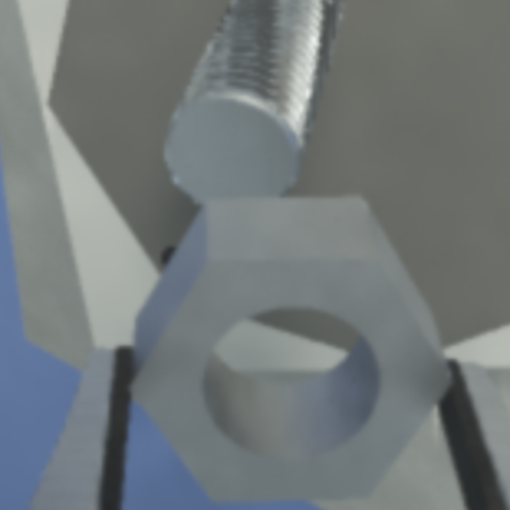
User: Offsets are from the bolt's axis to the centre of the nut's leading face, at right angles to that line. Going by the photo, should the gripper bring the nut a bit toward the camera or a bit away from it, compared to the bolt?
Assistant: A bit toward the camera, 2.8 mm.
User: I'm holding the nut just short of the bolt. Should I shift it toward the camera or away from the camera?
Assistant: I should shift it toward the camera.
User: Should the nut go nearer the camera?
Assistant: Yes
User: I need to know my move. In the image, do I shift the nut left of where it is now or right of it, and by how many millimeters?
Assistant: Left of it, 13.0 mm
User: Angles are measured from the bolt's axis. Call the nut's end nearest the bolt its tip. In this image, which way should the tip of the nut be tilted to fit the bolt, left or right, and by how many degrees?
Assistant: Right, 9.3 degrees
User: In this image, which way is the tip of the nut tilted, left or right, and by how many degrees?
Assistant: Left, 9.3 degrees
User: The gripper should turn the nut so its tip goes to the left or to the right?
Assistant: So the tip goes to the right.
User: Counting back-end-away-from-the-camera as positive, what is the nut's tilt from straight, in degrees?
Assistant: -7.7 degrees
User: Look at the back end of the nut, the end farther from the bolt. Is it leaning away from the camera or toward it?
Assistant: Toward it
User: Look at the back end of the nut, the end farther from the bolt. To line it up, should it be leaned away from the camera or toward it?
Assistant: Away
